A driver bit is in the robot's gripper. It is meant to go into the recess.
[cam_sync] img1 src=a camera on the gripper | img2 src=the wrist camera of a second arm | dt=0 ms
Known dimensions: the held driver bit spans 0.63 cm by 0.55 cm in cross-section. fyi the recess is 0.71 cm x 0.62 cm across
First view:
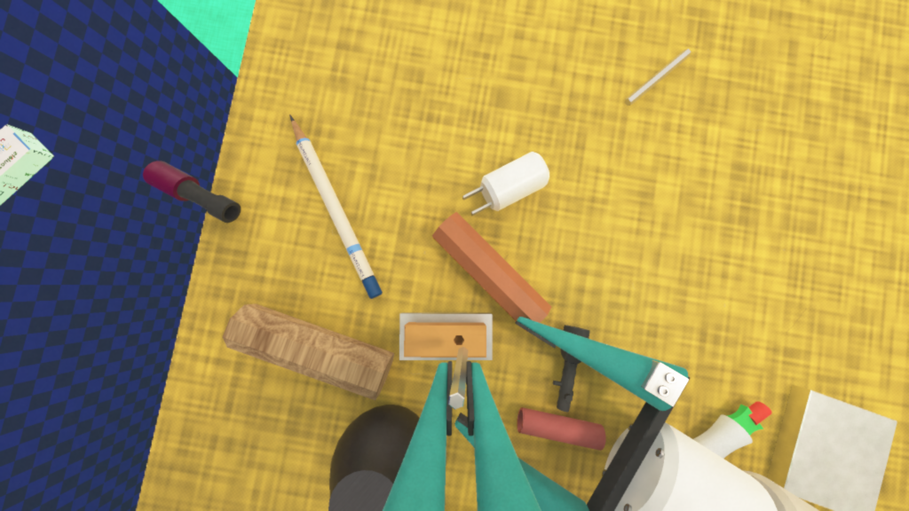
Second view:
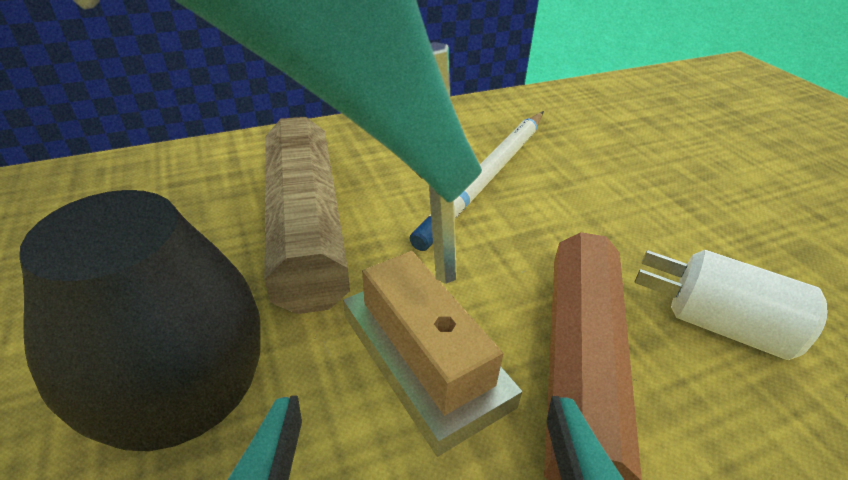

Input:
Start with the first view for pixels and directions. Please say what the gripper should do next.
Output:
Tilt the driver bit's back end 4 degrees to the right and 4 degrees toward the top of the picture, pivoting on its tip. Turn it 21 degrees clockwise, as seen from its back end. Move the driver bit 1.9 mm to the left and 2.5 mm toward the top of the picture. Then slide it straight in.
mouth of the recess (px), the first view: x=458, y=340
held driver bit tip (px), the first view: x=463, y=352
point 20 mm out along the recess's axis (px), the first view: x=459, y=346
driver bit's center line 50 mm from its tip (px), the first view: x=458, y=387
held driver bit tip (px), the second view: x=446, y=276
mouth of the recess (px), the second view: x=445, y=323
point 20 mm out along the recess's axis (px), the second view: x=449, y=278
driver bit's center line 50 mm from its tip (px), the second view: x=436, y=106
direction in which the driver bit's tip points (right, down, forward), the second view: [0.07, 0.76, 0.64]
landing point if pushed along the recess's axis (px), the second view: x=441, y=331
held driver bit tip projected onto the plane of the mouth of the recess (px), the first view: x=461, y=344
